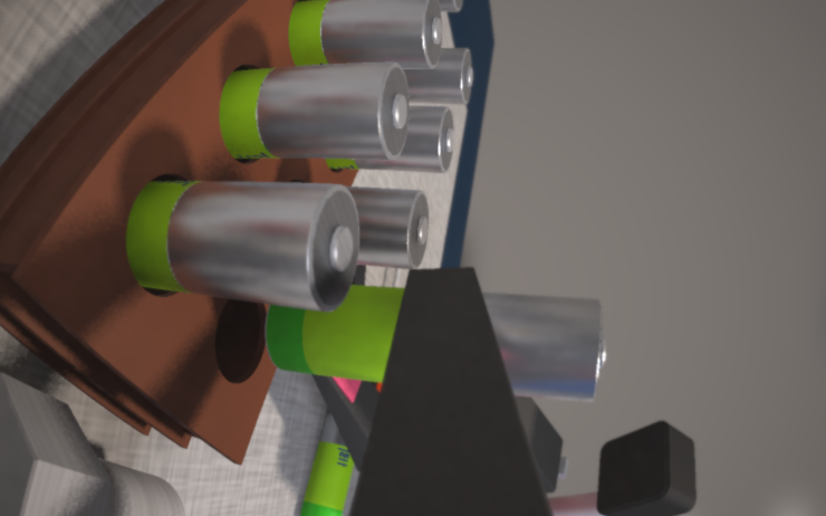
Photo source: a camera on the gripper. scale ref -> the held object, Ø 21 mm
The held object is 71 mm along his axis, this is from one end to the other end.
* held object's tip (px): (287,326)
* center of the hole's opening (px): (243,335)
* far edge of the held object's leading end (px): (307,329)
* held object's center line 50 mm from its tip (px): (501,343)
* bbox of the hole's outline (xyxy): [215, 287, 267, 383]
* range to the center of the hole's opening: 13.2 cm
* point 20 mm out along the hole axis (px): (315,347)
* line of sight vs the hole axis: 57.9°
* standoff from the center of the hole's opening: 12.5 mm
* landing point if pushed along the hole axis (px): (243,319)
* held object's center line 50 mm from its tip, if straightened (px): (500,355)

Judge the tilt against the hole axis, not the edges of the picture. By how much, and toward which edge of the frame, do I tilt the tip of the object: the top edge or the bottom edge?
2.7° toward the top edge

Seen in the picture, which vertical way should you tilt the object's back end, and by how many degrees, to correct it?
Down, 2.7°

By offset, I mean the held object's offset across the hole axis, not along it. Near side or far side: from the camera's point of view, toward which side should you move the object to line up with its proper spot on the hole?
Far side

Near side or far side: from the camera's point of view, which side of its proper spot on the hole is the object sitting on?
Near side

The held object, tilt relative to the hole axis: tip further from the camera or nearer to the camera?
further
